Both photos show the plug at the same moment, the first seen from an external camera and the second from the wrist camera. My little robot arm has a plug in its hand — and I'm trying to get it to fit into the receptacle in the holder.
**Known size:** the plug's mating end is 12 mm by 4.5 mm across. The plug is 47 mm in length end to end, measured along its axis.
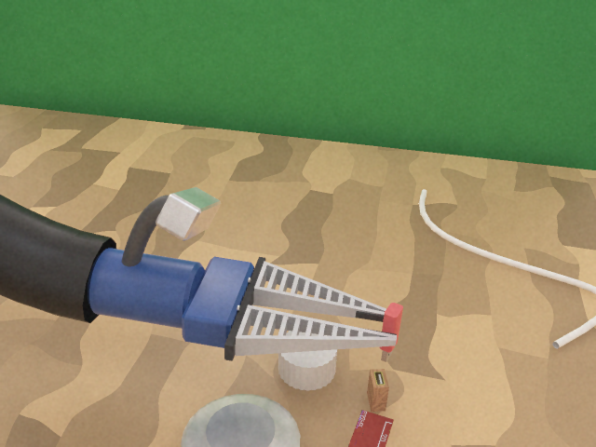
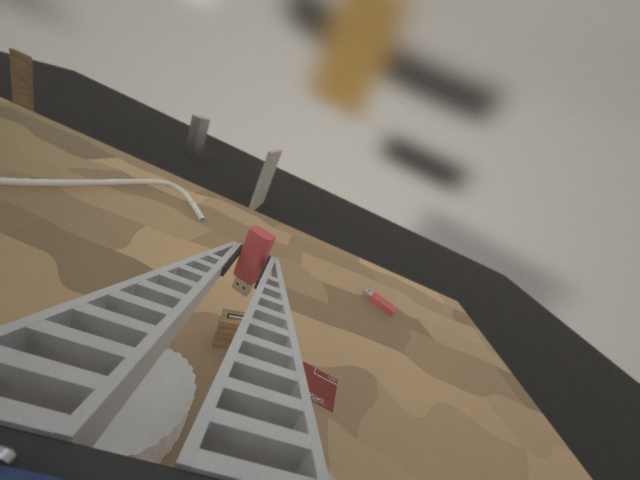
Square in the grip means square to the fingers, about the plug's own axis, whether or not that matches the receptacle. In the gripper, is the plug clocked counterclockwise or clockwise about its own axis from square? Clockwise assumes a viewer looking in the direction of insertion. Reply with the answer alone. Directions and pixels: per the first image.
Clockwise

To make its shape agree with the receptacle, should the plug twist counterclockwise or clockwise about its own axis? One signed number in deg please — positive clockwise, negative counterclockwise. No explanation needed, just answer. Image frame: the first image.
-34

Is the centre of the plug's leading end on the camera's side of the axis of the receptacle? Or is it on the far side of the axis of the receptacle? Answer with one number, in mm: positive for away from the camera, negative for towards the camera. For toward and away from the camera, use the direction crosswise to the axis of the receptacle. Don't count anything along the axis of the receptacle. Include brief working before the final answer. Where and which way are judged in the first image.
The first image: bottom at x=386, y=356, receptacle at x=379, y=378
The second image: bottom at x=240, y=291, receptacle at x=236, y=317
Let g be the gap along the axis, d the offset away from the first image's camera, and s the offset to the right in the first image
s ≈ 3.2 mm
In the first image it looks 16.8 mm out along the axis: 0.7 g + 0.72 d = 16.8
In the second image it looks -4.1 mm across the axis (right is positive): -0.99 d + 0.1 s = -4.1
Solving: g = 19.4 mm, d = 4.5 mm
So: 4.5

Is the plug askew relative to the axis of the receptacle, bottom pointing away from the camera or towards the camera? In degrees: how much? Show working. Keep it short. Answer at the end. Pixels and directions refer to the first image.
If it were straight, the plug would be seen about 46° from end-on
It's seen about 46° from end-on
Its back end leans 46 - 46 = 0°
So: 0 degrees
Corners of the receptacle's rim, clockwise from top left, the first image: x=374, y=372, x=381, y=372, x=384, y=384, x=377, y=384
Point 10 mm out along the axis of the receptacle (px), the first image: x=380, y=369
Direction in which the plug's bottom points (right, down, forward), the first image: [-0.04, 0.84, 0.54]
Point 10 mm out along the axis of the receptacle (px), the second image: x=240, y=306
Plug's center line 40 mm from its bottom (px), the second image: x=259, y=241
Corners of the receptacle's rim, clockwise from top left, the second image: x=227, y=312, x=245, y=315, x=245, y=321, x=226, y=318
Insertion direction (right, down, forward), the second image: [-0.42, 0.83, 0.38]
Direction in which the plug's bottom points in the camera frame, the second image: [-0.41, 0.83, 0.37]
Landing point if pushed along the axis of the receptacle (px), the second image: x=232, y=311
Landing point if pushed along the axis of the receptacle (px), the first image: x=384, y=374

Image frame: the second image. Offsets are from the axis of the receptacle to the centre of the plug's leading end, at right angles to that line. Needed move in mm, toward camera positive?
3.7 mm

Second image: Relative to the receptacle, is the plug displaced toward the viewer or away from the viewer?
Away from the viewer
